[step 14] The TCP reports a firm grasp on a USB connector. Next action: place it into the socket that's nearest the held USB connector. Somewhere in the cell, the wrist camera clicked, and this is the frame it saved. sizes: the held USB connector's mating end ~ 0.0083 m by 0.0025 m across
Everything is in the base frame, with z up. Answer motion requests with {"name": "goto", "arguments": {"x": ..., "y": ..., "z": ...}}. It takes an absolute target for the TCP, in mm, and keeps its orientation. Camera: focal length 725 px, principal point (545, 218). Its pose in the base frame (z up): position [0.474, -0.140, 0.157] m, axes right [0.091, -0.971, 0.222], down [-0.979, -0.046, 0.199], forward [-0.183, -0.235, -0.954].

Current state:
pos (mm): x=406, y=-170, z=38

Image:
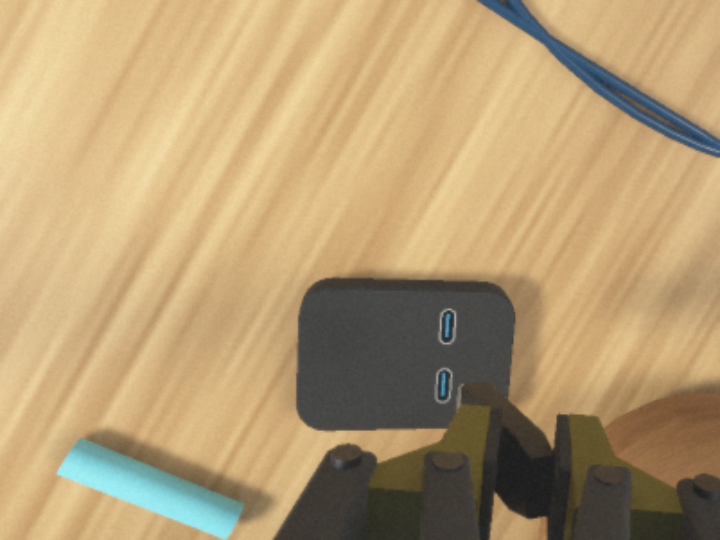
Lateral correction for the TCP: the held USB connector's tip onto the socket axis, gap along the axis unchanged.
{"name": "goto", "arguments": {"x": 411, "y": -170, "z": 38}}

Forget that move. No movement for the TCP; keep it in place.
{"name": "goto", "arguments": {"x": 406, "y": -170, "z": 38}}
